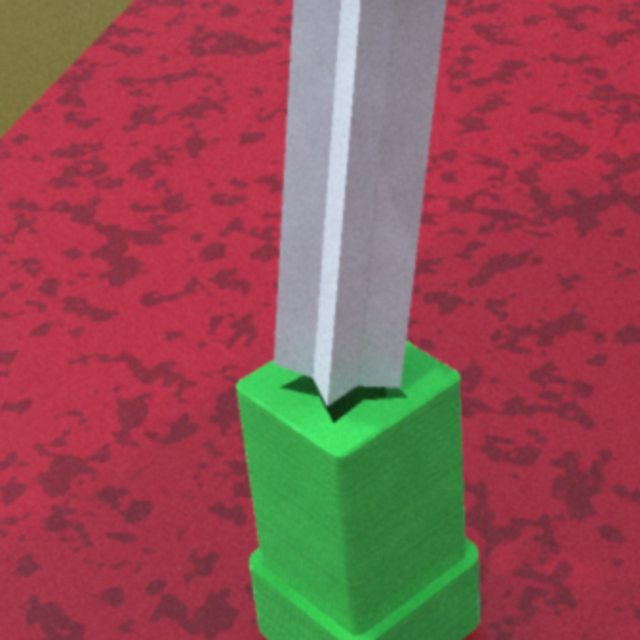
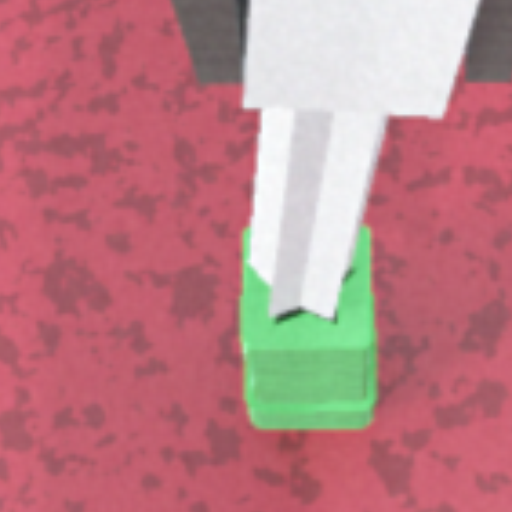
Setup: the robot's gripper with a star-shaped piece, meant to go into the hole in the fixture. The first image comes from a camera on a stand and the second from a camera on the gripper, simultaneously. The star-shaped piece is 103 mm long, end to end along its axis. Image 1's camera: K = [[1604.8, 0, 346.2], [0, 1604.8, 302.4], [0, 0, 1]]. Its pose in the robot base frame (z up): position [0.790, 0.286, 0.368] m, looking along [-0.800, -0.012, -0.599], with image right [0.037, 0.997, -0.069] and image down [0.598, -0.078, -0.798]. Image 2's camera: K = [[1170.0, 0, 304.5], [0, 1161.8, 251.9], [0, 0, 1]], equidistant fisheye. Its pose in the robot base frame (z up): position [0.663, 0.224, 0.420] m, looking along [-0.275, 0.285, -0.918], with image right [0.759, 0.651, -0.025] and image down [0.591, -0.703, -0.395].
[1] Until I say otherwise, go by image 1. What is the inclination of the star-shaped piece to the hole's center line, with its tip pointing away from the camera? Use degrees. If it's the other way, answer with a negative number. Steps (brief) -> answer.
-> If it were straight, the star-shaped piece would be seen about 51° from end-on
It's seen about 50° from end-on
Its tail end leans 51 - 50 = 1° nearer to the camera, so its tip points further from the camera
=> 1
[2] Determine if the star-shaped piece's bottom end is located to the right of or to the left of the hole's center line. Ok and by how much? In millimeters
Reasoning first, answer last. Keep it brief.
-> Tip at x=341, y=363, hole at x=347, y=378
Gap along the axis ≈ 2.4 mm
Pushed straight in, it lands at x=342, y=375
Its miss has a component of 4.8 px to the left
Scale that way ≈ 6.74 px/mm
Offset = 4.8 / 6.74 = 0.7 mm
=> left, 0.7 mm
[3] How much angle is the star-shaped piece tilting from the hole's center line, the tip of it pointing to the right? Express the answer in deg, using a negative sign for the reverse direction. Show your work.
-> Tip at x=341, y=363
50 mm back along its center line: x=366, y=65
If it were straight, that would be at x=313, y=62
The difference has a component of 53.0 px to the right
At about 7.76 px/mm, that's 53.0 / 7.76 = 6.8 mm
Its tail end leans asin(6.8 / 50) = 8° that way, so its tip points to the left
=> -8
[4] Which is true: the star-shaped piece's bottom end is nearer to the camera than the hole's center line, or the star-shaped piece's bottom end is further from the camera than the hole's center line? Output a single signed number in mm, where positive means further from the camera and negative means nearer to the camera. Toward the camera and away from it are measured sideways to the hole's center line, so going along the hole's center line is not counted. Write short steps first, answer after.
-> Image 1: tip at x=341, y=363, hole at x=347, y=378
Image 2: tip at x=300, y=279, hole at x=306, y=284
Let g be the gap along the axis, d the offset away from image 1's camera, and s the offset to the right in image 1
s ≈ -0.7 mm
In image 1 it looks 2.4 mm out along the axis: 0.77 g + 0.64 d = 2.4
In image 2 it looks -1.1 mm across the axis (right is positive): -0.73 d + 0.68 s = -1.1
Solving: g = 2.4 mm, d = 0.9 mm
=> 0.9
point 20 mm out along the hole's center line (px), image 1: x=337, y=269
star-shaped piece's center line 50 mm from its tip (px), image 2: x=326, y=127
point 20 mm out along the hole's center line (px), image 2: x=303, y=241
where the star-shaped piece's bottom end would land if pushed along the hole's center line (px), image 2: x=300, y=284
